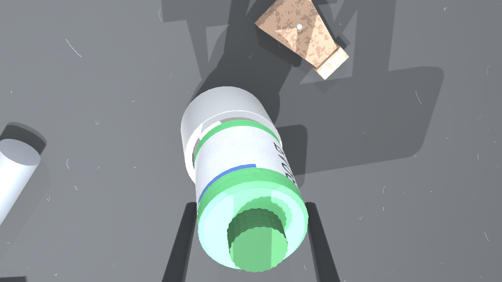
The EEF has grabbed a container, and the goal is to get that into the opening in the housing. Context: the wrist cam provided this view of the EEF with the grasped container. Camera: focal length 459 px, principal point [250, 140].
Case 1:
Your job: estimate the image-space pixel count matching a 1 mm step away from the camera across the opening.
1.5

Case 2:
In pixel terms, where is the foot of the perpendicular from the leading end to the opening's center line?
[239, 168]

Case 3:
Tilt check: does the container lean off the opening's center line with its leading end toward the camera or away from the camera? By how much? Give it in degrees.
1 deg toward

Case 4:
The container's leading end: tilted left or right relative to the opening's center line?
Right

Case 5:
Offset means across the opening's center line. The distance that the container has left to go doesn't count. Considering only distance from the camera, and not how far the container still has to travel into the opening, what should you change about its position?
Move it farther from the camera

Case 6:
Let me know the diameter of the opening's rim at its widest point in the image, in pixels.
85

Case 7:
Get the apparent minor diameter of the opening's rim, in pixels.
74

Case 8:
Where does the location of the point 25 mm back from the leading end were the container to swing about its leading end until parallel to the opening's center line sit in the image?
[247, 181]

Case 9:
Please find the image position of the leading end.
[238, 157]

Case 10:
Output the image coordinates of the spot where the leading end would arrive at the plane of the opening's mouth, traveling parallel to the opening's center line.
[234, 145]

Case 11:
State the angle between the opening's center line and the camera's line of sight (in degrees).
30

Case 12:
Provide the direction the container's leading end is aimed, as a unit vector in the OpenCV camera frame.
[-0.14, -0.47, 0.87]

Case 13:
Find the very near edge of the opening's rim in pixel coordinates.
[221, 119]
